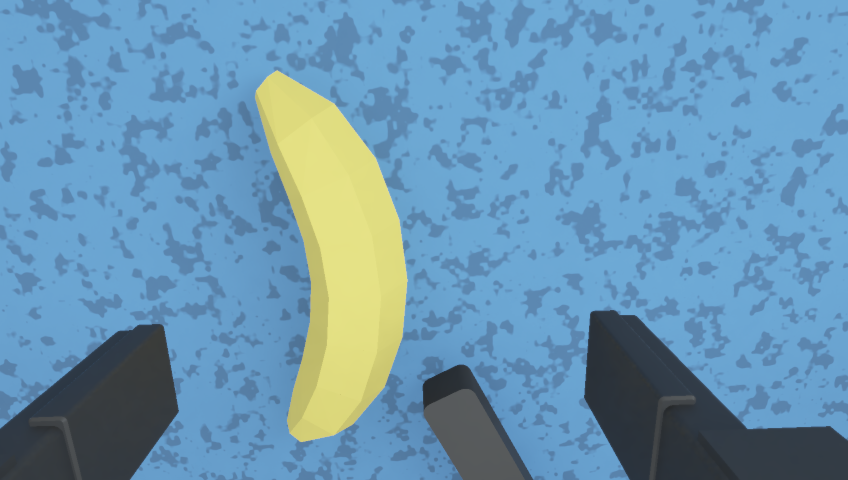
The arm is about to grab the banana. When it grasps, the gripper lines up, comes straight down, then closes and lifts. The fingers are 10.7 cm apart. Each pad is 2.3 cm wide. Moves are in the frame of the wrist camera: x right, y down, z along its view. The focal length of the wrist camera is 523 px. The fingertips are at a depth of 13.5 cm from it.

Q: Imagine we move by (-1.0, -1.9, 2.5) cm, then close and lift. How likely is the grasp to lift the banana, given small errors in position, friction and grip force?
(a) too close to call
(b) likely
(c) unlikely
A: a

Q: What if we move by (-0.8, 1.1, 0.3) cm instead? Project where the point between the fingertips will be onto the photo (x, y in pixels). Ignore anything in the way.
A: (352, 400)

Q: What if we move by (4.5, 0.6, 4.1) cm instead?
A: (525, 352)

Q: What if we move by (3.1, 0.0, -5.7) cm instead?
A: (558, 451)
